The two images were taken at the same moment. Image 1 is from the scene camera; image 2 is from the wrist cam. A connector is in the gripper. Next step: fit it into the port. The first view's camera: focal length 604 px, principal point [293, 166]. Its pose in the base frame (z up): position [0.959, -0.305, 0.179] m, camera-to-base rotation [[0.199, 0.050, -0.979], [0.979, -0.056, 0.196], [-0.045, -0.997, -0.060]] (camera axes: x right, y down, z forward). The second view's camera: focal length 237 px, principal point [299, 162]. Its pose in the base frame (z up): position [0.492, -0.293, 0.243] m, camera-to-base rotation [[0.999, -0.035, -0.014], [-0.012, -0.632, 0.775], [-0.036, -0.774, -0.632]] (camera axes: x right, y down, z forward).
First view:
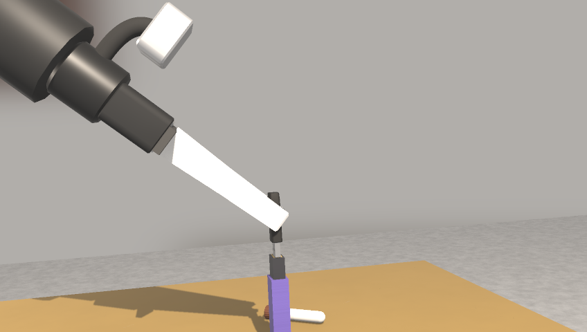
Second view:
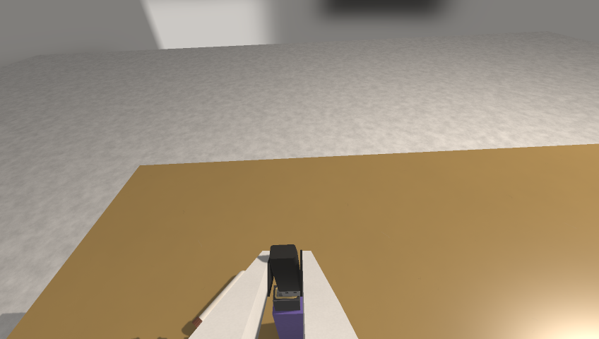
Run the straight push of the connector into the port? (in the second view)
No. Tilt the connector's tail end 2° to the right, pivoting on its tip. Shift the connector 3.5 mm to the left and 1.0 mm away from the viewer. Then push it straight in.
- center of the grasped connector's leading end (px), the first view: [277, 256]
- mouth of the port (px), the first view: [276, 255]
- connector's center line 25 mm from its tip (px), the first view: [275, 225]
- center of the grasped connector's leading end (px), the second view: [291, 292]
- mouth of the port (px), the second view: [286, 292]
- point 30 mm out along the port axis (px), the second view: [282, 270]
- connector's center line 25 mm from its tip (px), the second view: [287, 275]
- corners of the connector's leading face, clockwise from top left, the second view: [282, 289], [300, 288], [300, 296], [282, 296]
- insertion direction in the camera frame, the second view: [0.04, 0.77, 0.63]
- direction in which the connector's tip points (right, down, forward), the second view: [0.07, 0.77, 0.64]
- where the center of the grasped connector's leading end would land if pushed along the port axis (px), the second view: [291, 292]
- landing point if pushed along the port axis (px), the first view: [277, 256]
